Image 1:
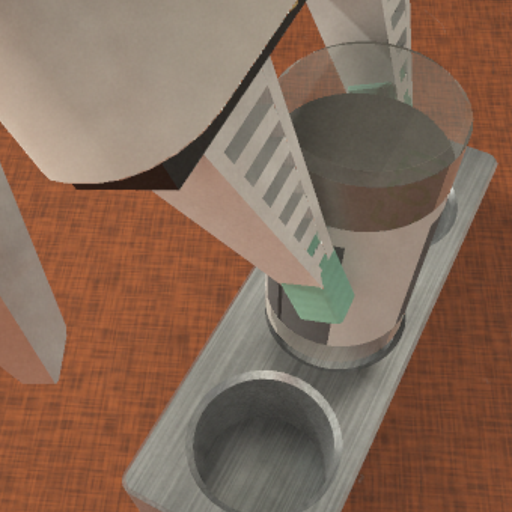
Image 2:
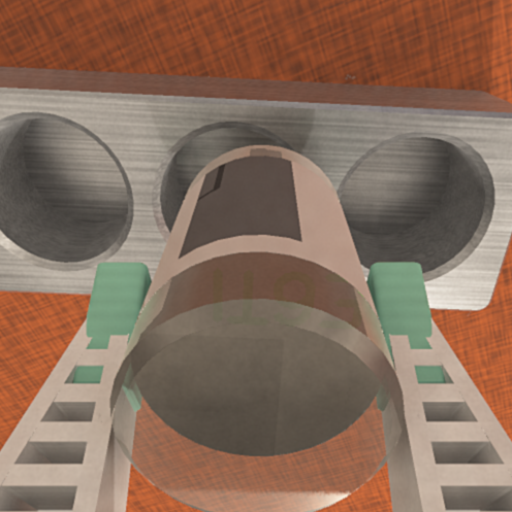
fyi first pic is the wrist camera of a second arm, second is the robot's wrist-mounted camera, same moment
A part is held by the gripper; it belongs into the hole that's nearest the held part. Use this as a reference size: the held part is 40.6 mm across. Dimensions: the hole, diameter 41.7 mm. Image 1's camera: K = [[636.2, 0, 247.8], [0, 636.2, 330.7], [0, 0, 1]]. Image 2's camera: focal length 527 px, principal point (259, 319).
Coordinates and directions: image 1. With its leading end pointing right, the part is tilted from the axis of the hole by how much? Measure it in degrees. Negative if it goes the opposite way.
1
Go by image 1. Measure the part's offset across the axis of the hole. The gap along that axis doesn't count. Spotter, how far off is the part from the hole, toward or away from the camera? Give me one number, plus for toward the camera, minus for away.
+8.0 mm
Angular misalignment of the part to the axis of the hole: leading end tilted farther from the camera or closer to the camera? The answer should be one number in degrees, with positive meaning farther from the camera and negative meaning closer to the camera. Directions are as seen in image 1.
-1
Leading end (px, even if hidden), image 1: (333, 304)
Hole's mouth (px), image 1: (335, 308)
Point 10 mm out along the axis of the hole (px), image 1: (338, 292)
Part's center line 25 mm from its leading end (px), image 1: (342, 253)
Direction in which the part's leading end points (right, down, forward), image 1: [0.02, 0.49, 0.87]
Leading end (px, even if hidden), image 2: (261, 223)
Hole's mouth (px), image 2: (233, 206)
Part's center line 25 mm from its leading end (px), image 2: (260, 268)
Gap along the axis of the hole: 15.4 mm
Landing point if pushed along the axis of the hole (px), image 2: (261, 203)
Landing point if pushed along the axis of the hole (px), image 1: (328, 329)
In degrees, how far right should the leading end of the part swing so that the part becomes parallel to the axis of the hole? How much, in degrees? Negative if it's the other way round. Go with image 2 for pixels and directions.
0
